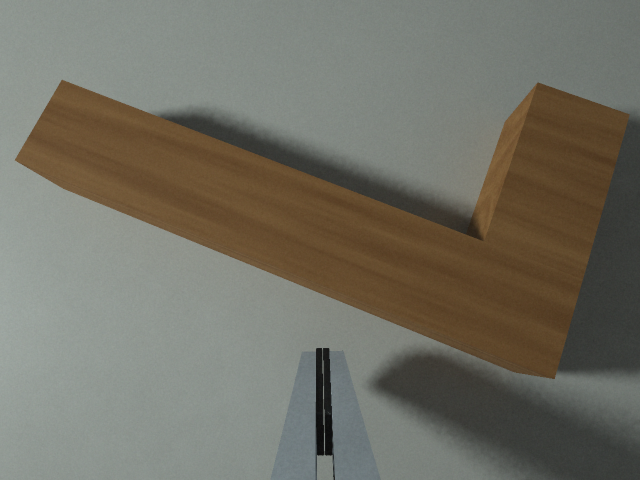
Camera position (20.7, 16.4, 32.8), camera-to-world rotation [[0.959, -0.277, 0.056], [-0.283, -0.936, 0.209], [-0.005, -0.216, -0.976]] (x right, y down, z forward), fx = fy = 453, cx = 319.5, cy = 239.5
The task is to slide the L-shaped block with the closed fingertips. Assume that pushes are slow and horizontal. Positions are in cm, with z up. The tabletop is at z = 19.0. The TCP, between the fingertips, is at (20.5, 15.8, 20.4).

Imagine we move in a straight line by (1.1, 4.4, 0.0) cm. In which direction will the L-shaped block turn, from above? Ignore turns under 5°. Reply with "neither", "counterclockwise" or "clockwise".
clockwise
